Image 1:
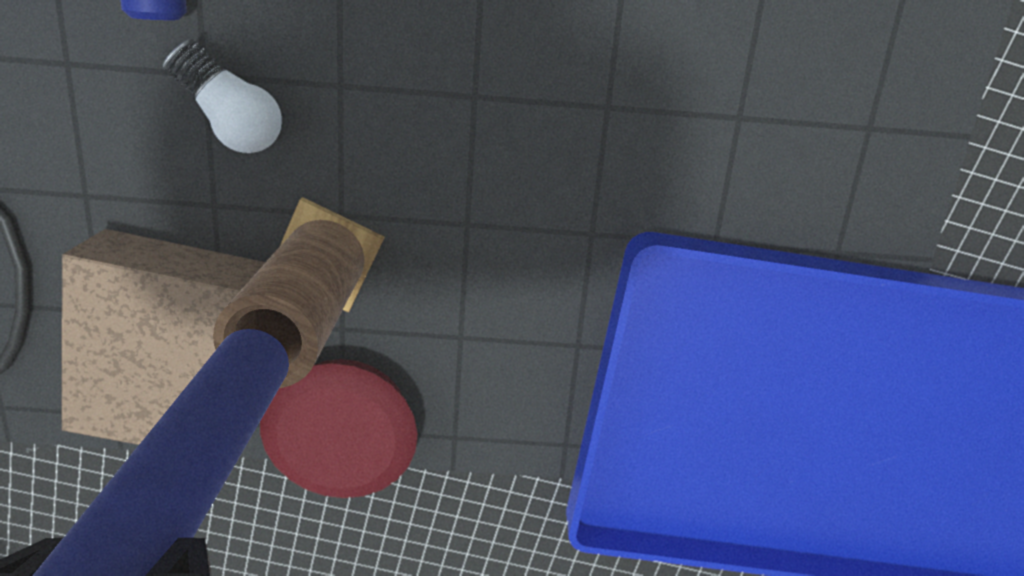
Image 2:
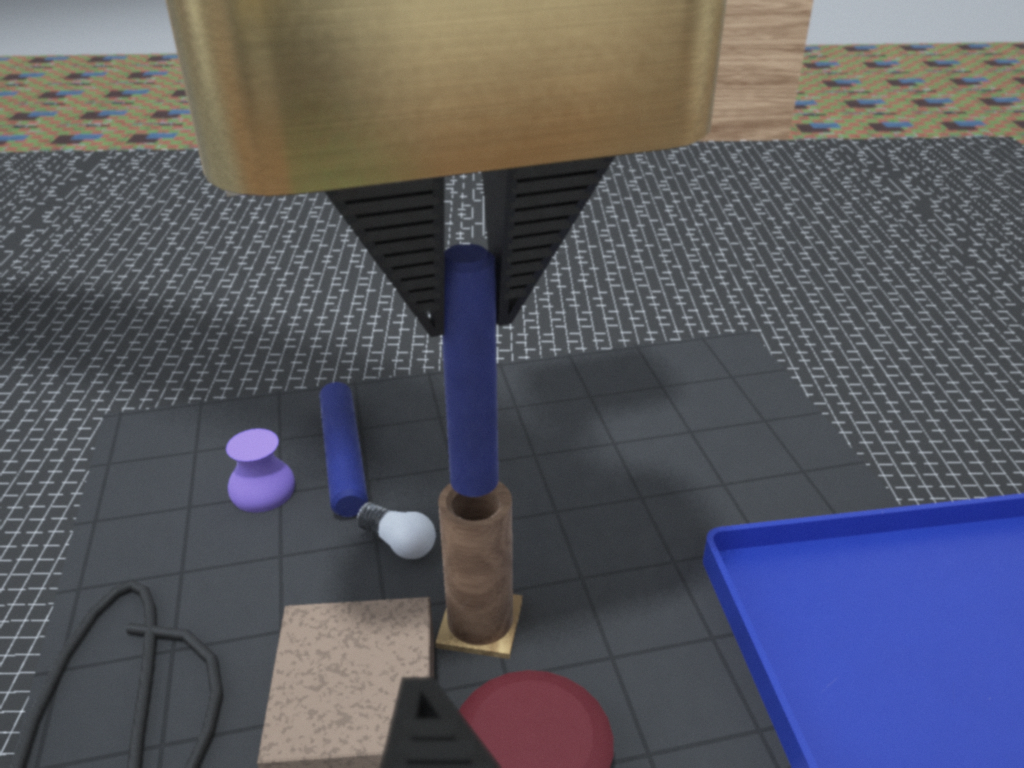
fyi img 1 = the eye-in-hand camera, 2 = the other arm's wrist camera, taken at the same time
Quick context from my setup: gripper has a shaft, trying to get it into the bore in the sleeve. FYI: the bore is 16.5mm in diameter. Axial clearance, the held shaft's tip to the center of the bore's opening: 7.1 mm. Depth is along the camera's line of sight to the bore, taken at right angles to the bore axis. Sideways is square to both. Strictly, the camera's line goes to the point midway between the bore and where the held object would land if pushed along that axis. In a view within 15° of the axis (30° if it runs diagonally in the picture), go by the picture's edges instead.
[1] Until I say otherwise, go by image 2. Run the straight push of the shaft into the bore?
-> Yes. It's lined up and straight, so slide it straight in.
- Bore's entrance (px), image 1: (265, 343)
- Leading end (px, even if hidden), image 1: (256, 357)
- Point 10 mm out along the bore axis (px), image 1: (252, 362)
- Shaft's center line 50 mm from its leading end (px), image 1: (163, 492)
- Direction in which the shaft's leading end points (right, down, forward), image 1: [0.00, -0.37, 0.93]
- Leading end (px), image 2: (474, 484)
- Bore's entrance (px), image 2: (475, 500)
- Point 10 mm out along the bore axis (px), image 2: (474, 478)
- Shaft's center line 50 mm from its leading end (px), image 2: (470, 361)
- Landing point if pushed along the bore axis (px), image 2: (475, 500)
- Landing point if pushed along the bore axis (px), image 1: (265, 343)
